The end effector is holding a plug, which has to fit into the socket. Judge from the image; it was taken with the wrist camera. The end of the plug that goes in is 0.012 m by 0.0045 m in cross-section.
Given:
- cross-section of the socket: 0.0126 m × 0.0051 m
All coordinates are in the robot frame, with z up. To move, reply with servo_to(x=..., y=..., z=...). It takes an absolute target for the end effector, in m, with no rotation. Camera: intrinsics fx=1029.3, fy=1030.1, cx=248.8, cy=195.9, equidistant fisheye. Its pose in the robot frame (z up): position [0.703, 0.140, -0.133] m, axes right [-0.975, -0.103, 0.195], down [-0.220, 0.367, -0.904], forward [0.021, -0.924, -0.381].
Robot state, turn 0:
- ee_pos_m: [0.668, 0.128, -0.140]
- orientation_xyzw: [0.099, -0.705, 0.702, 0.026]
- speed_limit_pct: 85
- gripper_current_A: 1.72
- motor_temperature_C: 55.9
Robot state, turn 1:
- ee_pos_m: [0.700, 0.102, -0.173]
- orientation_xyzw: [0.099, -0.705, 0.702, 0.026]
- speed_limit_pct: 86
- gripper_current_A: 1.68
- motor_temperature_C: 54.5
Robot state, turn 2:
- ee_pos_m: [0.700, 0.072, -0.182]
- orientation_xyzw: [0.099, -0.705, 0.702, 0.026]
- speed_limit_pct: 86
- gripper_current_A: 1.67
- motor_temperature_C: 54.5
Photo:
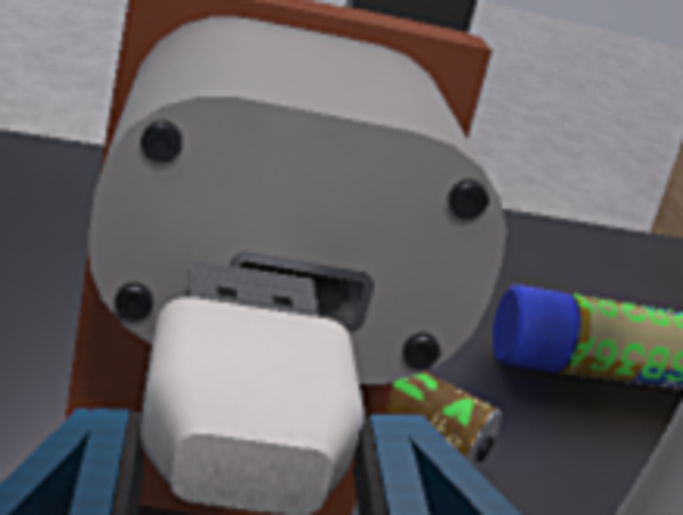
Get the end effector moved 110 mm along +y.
servo_to(x=0.700, y=0.182, z=-0.182)
